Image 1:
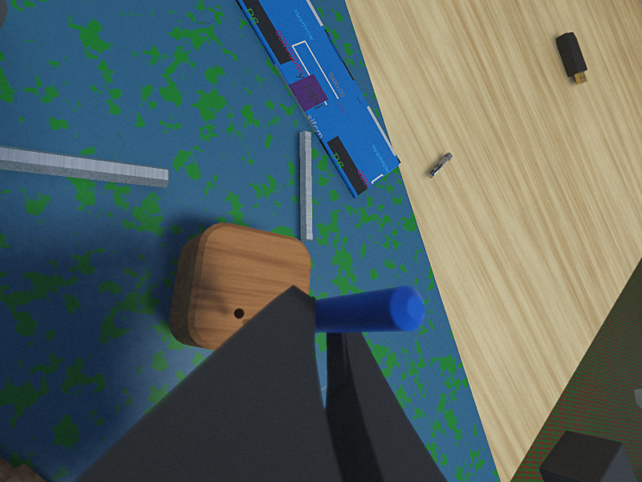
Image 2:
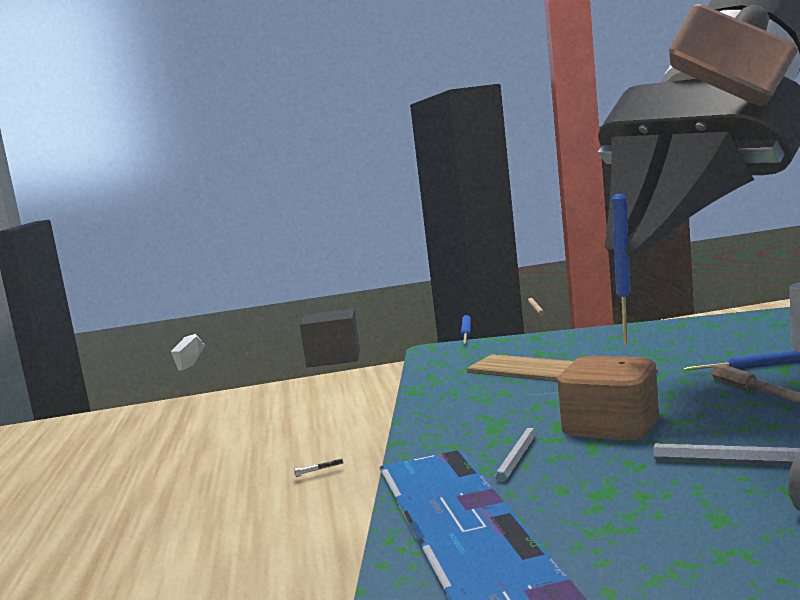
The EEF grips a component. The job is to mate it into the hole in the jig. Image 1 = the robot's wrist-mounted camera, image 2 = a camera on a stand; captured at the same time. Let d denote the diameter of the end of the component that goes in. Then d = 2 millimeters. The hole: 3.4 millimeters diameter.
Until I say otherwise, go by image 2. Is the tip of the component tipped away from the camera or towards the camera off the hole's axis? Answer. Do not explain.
away

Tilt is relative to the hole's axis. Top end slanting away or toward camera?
toward

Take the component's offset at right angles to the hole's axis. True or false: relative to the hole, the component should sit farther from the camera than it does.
False
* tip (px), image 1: (242, 322)
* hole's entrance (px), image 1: (239, 313)
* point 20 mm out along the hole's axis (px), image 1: (264, 312)
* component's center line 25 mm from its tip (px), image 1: (274, 319)
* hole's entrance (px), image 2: (621, 362)
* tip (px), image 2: (625, 345)
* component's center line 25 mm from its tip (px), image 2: (623, 297)
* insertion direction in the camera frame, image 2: [0.12, 0.97, 0.20]
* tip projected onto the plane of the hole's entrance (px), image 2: (626, 361)
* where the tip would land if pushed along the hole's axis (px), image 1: (233, 322)
